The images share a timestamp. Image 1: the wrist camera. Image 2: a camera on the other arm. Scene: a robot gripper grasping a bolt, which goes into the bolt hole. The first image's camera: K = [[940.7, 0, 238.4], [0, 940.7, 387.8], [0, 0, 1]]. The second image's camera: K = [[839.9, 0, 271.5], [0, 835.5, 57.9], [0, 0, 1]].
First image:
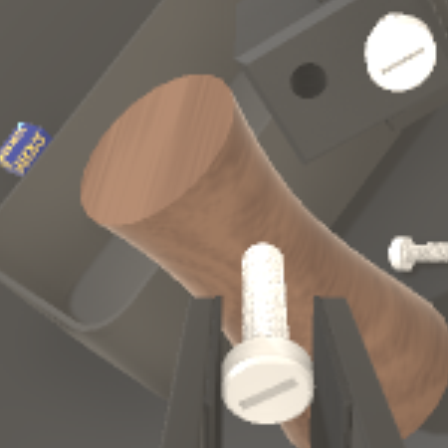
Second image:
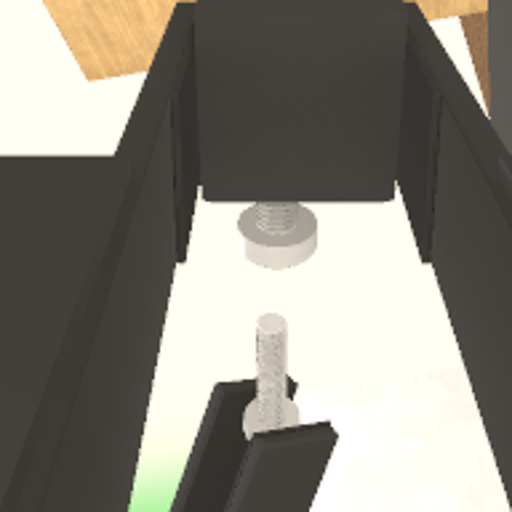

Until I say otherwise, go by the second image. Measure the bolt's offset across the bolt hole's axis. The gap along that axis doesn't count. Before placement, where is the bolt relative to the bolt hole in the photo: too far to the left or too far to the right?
It's too far to the left.
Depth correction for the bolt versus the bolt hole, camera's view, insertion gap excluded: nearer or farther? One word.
nearer
